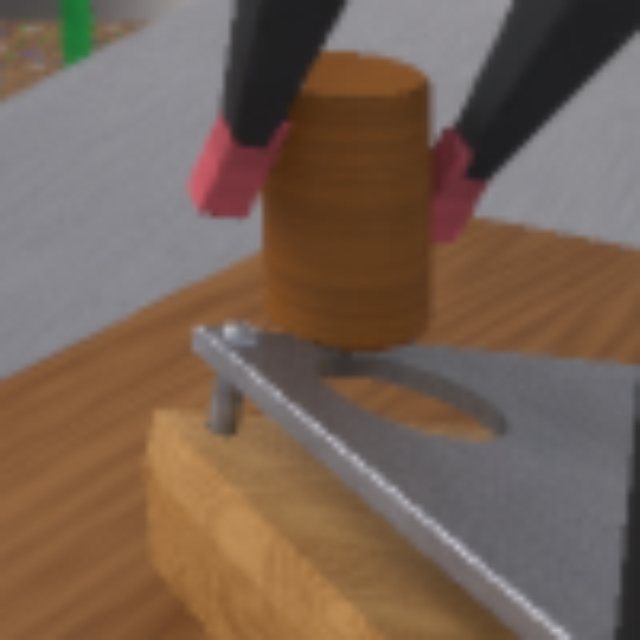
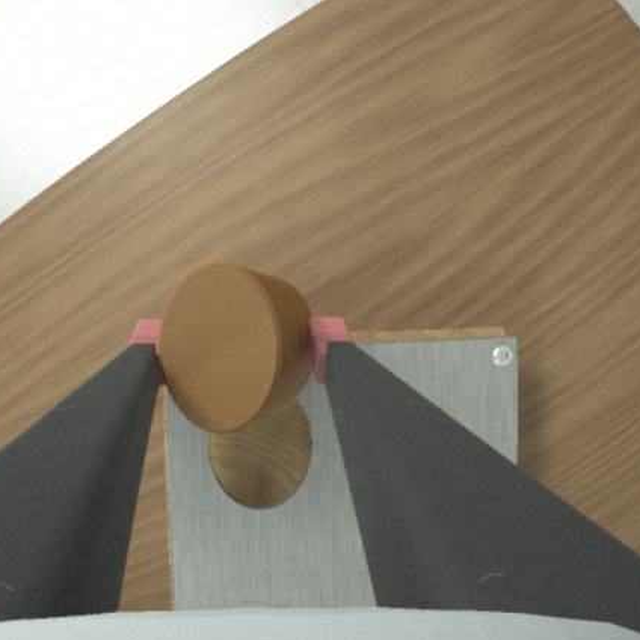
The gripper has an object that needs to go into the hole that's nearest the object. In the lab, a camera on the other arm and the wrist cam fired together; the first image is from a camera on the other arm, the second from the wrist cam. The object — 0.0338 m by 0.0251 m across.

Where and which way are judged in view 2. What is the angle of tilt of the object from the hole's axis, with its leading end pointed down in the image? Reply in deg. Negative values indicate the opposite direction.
-1
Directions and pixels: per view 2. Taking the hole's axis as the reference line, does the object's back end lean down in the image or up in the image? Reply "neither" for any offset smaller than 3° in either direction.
neither
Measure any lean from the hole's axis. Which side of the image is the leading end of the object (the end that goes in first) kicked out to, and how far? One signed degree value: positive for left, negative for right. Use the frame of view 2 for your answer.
-17°
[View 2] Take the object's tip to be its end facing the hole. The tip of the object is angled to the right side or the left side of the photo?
It is angled to the right side.
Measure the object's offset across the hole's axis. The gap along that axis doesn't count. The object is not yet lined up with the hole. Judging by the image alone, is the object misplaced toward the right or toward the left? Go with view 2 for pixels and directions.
Toward the right
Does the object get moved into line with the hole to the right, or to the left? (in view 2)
left
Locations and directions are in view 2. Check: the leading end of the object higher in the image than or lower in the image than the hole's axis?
higher
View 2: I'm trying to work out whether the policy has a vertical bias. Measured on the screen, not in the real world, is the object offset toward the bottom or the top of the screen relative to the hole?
Top
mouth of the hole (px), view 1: (410, 394)
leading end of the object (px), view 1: (347, 315)
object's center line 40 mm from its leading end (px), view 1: (342, 79)
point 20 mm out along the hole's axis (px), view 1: (443, 268)
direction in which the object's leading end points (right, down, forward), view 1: [0.01, 0.86, 0.51]
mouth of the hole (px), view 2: (260, 445)
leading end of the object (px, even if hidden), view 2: (269, 342)
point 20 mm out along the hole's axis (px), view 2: (263, 461)
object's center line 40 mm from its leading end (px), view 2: (218, 348)
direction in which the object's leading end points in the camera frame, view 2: [0.24, 0.13, 0.96]
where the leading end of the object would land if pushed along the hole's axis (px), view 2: (268, 341)
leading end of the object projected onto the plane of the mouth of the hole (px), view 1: (342, 335)
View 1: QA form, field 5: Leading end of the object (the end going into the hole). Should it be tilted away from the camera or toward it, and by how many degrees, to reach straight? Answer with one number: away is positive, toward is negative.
-10°
